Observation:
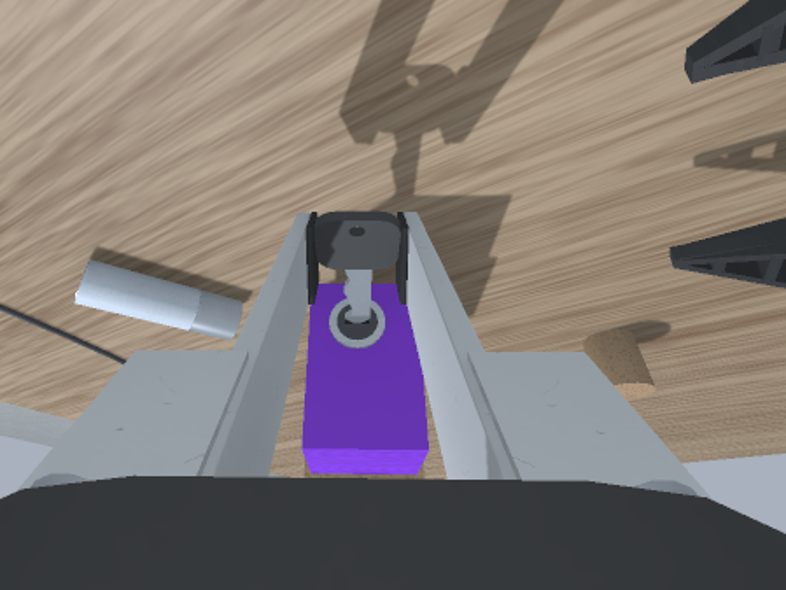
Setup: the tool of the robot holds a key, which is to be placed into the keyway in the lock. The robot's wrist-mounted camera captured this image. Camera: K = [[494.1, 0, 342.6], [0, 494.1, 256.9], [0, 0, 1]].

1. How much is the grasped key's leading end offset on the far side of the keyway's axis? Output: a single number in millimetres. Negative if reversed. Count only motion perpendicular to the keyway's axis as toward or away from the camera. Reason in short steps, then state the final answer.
Leading end at (357, 320), keyway at (357, 321)
Gap along the axis ≈ 6.4 mm
Pushed straight in, it lands at (357, 329)
Its miss has a component of 8.0 px towards the camera
Scale that way ≈ 2.68 px/mm
Offset = 8.0 / 2.68 = 3.0 mm
So: -3.0
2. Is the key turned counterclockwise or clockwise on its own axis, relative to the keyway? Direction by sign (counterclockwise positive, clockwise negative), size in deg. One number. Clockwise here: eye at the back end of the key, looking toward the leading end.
0
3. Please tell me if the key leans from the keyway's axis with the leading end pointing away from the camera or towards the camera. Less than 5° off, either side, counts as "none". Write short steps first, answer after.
Leading end at (357, 320)
50 mm back along its center line: (357, 225)
If it were straight, that would be at (357, 225)
The difference has a component of 0.0 px away from the camera
At about 3.27 px/mm, that's 0.0 / 3.27 = 0.0 mm
Its back end leans asin(0.0 / 50) = 0° that way
So: none
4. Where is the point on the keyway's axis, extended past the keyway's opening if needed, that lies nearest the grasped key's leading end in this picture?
(357, 312)
